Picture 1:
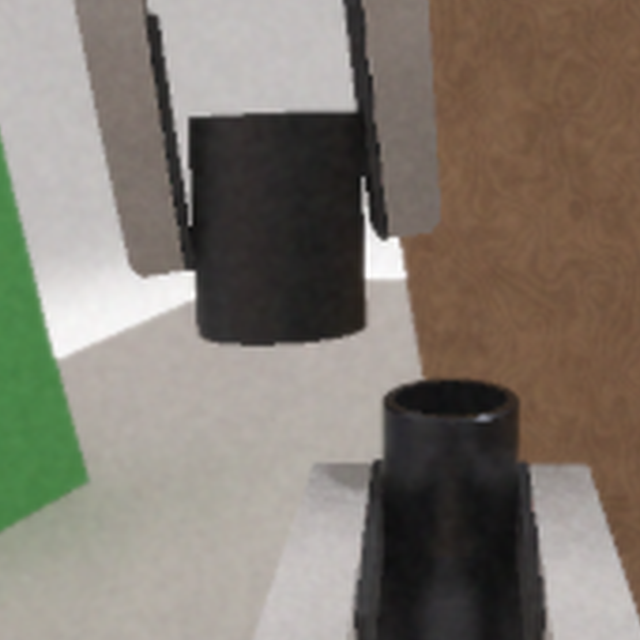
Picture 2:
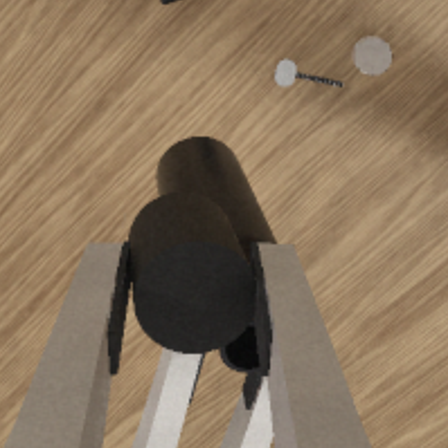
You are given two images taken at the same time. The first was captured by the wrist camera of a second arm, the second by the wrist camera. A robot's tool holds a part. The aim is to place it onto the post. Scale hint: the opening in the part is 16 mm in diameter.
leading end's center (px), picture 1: [282, 330]
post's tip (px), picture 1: [450, 397]
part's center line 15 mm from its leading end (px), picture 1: [277, 206]
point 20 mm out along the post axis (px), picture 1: [451, 203]
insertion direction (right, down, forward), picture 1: [0.00, 0.89, 0.45]
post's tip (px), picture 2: [251, 347]
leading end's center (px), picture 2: [180, 241]
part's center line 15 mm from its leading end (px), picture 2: [189, 272]
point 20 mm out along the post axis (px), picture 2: [268, 405]
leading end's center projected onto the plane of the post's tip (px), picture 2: [180, 238]
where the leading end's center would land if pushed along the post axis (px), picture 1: [282, 338]

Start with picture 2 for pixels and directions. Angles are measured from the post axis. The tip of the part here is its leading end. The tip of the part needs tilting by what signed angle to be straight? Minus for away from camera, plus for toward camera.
+5°

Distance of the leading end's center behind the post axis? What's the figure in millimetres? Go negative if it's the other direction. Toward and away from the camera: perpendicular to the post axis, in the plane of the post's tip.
-29.9

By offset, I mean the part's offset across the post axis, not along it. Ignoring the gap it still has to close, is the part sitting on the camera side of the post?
Yes

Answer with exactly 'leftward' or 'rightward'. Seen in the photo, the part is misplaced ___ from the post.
leftward

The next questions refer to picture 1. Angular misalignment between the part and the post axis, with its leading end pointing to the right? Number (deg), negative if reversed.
0
